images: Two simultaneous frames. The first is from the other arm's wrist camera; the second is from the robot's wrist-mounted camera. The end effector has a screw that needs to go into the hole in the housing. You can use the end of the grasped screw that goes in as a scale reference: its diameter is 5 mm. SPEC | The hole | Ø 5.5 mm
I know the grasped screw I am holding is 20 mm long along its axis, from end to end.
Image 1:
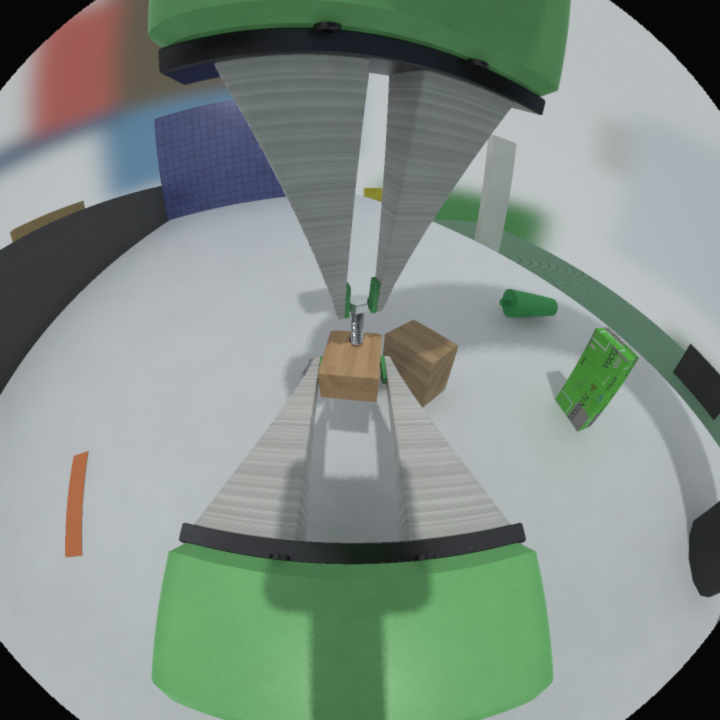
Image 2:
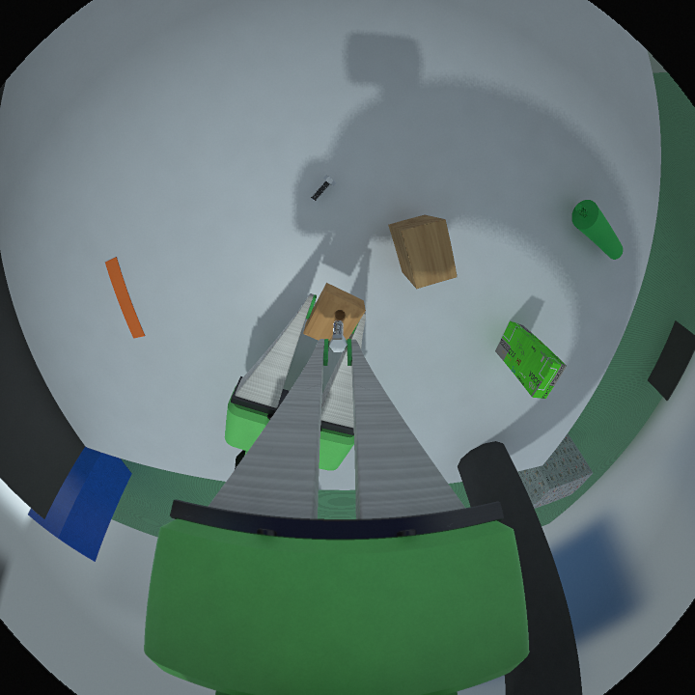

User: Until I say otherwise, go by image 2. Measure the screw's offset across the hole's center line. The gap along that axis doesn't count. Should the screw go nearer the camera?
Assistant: Yes

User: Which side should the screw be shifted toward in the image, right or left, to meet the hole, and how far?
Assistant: Right, 1 mm

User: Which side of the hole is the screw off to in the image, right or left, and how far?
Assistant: Left, 1 mm
